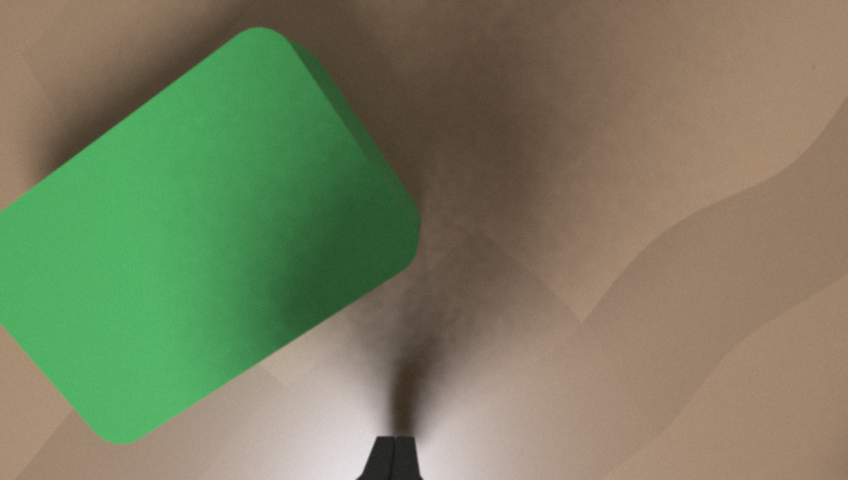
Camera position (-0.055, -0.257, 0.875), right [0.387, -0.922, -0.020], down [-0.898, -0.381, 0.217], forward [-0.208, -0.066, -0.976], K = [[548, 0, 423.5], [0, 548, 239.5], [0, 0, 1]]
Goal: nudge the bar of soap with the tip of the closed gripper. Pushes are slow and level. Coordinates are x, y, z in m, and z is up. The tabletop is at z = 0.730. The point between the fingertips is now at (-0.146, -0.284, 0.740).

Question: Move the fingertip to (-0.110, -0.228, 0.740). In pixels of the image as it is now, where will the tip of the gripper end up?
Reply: (247, 276)

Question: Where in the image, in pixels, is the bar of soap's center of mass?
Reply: (208, 240)

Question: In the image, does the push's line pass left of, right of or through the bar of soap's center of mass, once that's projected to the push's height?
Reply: Through it

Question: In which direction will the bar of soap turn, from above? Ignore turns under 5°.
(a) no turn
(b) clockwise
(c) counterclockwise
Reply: a
